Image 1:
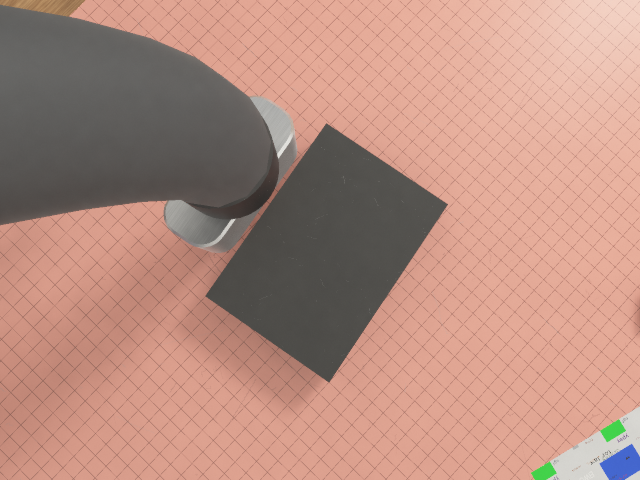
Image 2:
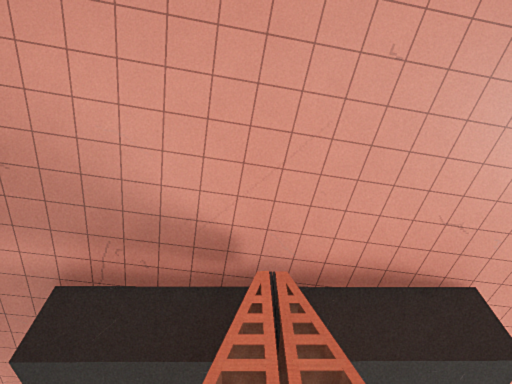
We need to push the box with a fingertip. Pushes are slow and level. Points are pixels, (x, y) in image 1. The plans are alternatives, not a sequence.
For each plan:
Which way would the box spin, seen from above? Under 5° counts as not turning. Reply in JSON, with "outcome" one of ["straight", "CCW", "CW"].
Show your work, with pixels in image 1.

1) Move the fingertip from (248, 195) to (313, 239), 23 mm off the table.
Center of mass: (327, 251)
Looking along the push, its line passes 1 mm left of the center of mass.
That leaves almost no lever to turn it.
Answer: {"outcome": "straight"}

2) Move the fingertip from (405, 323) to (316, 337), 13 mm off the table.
Center of mass: (327, 251)
Looking along the push, its line passes 75 mm left of the center of mass.
Pushing on the left turns it clockwise.
Answer: {"outcome": "CW"}

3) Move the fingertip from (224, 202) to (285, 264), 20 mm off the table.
Center of mass: (327, 251)
Looking along the push, its line passes 35 mm right of the center of mass.
Pushing on the right turns it counterclockwise.
Answer: {"outcome": "CCW"}

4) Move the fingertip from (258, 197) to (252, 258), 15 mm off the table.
Center of mass: (327, 251)
Looking along the push, its line passes 68 mm right of the center of mass.
Pushing on the right turns it counterclockwise.
Answer: {"outcome": "CCW"}

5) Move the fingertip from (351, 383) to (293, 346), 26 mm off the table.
Center of mass: (327, 251)
Looking along the push, its line passes 87 mm left of the center of mass.
Pushing on the left turns it clockwise.
Answer: {"outcome": "CW"}
